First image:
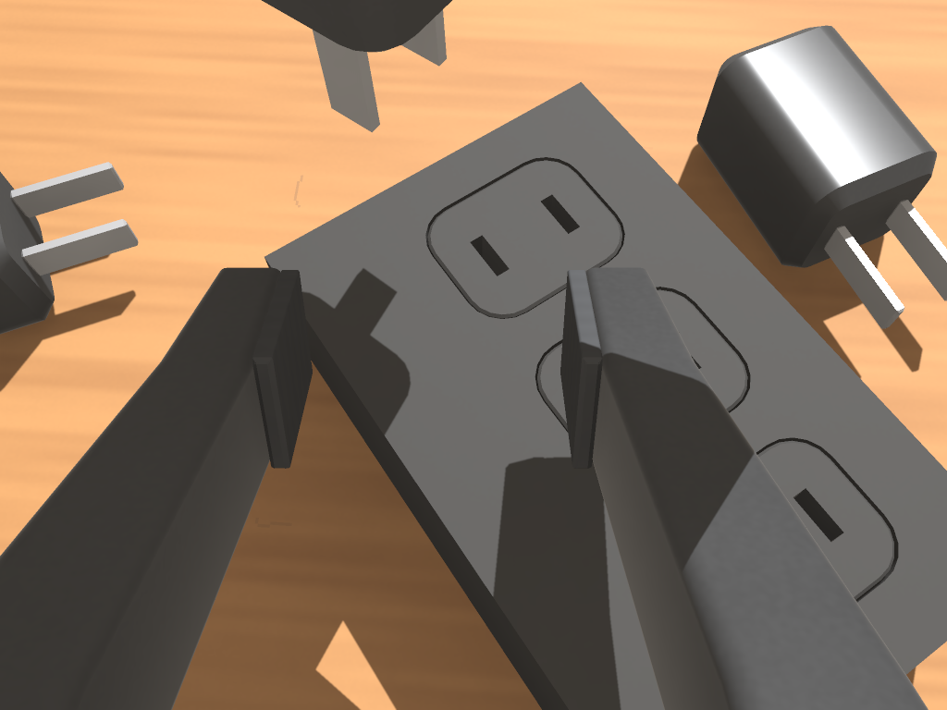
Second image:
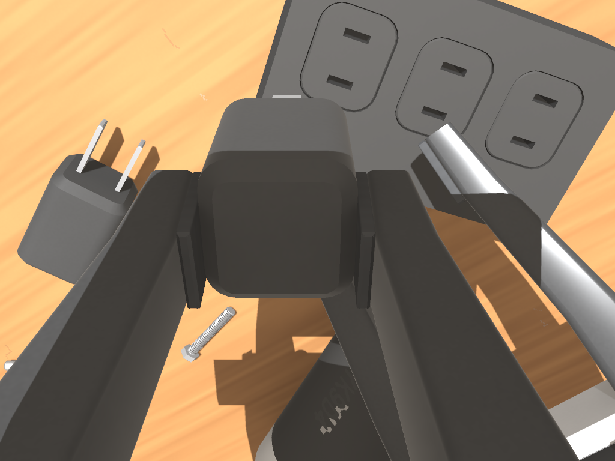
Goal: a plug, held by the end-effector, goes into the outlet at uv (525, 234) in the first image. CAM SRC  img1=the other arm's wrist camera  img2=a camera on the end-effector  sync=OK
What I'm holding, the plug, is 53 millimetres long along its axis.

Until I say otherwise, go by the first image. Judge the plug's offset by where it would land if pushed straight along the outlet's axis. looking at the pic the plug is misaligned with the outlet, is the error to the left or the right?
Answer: to the left
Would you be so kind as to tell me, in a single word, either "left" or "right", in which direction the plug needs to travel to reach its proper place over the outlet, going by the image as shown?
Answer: right
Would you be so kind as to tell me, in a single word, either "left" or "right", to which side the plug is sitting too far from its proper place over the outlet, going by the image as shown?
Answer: left
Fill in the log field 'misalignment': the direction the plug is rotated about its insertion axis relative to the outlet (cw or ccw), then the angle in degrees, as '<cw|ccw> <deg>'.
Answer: ccw 18.7
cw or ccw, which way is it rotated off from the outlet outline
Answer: ccw
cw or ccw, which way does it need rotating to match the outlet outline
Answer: cw
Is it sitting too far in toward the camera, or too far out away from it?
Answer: Too far out away from it
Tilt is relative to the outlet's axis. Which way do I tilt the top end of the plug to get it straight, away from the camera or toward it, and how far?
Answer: Toward the camera, 1.8 degrees
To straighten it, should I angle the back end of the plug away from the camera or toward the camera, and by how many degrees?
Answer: Toward the camera, 1.8 degrees
